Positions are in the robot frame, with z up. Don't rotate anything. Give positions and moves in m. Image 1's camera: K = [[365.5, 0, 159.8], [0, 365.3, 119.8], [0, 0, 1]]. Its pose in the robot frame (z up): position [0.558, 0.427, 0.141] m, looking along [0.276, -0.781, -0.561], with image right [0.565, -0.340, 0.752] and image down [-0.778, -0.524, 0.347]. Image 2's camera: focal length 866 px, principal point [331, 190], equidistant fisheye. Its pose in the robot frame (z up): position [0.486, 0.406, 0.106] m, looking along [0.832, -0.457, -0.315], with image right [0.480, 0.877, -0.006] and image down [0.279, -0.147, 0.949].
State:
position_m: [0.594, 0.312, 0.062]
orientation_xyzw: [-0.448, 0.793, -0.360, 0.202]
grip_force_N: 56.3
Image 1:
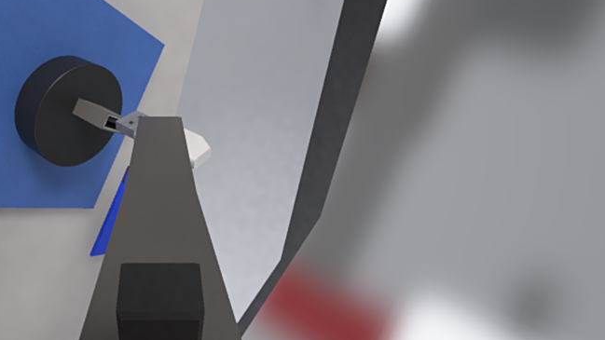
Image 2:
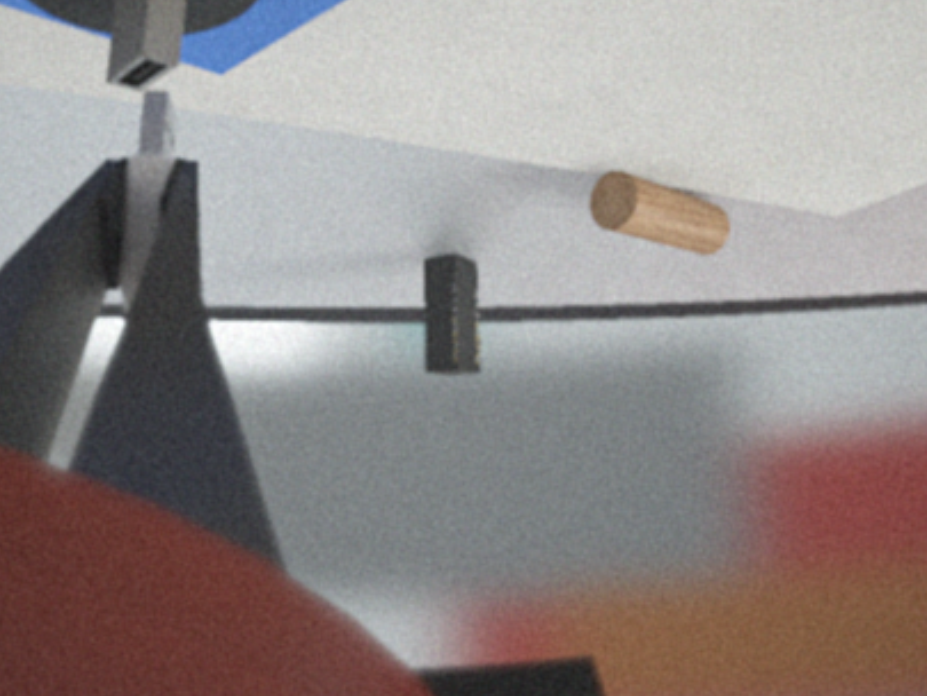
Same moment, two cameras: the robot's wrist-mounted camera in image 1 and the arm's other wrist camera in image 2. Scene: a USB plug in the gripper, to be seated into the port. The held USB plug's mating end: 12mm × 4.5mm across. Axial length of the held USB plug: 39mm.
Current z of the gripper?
0.062
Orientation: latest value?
[-0.448, 0.793, -0.360, 0.202]
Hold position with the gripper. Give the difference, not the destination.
[0.000, 0.000, 0.000]
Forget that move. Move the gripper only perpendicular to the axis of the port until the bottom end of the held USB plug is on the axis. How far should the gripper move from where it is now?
[-0.003, -0.003, 0.000]
